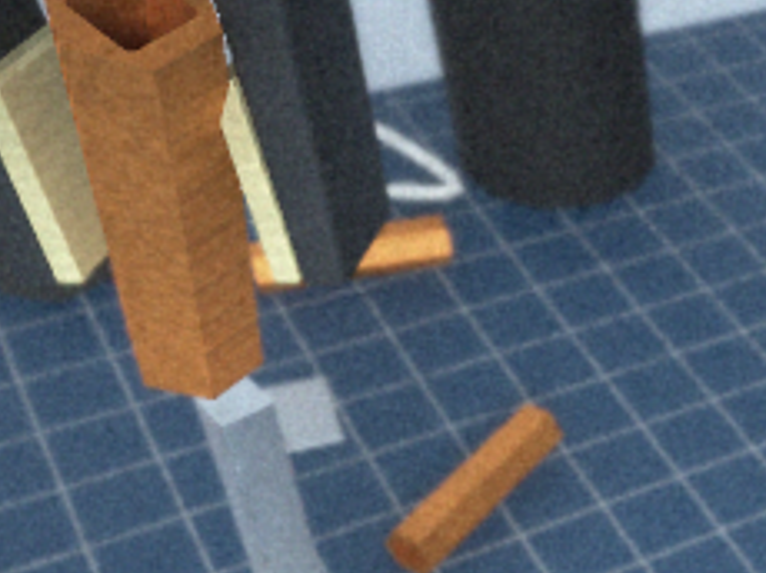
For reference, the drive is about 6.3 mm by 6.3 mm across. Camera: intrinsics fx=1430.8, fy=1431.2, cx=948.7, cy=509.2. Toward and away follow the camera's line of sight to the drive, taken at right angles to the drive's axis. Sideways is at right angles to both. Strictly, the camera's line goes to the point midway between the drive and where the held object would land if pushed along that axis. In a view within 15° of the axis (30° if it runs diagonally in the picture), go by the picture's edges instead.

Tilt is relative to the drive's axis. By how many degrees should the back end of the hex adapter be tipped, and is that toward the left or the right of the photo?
4°, toward the left.
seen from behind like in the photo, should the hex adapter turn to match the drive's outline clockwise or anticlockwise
clockwise
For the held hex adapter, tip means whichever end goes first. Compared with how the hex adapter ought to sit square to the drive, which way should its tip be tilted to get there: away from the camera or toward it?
Toward it
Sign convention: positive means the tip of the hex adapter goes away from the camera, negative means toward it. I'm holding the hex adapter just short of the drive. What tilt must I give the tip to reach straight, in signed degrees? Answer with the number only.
-18
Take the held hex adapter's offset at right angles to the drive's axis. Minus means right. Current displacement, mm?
2 mm
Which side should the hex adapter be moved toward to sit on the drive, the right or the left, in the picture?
right
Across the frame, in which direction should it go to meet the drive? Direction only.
right
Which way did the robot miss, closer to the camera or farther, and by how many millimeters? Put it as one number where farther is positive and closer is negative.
-7 mm
